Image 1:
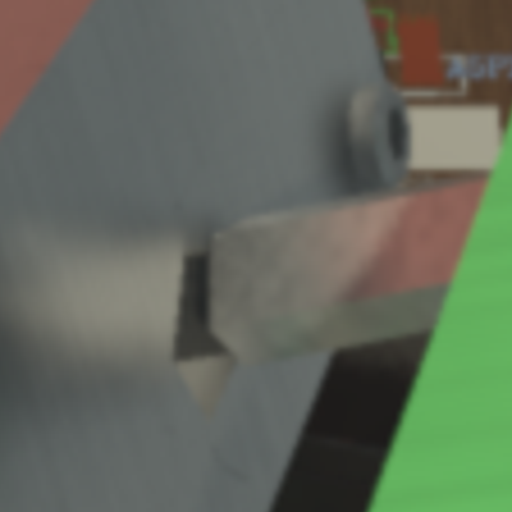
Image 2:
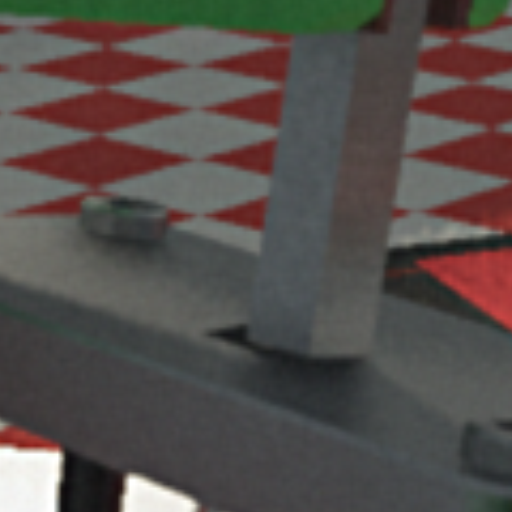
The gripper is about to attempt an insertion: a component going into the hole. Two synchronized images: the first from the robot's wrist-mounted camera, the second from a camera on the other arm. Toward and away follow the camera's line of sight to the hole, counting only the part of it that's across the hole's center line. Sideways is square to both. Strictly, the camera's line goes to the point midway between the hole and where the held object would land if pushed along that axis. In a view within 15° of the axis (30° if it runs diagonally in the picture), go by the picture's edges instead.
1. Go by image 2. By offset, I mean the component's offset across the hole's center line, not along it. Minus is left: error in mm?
1.9 mm
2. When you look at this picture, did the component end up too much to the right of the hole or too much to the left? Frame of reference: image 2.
right
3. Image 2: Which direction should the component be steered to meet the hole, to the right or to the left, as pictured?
It should be steered to the left.
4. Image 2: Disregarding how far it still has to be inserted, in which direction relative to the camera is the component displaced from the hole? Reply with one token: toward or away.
toward
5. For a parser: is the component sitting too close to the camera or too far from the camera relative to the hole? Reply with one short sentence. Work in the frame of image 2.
It is too close to the camera.
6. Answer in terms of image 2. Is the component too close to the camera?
Yes.
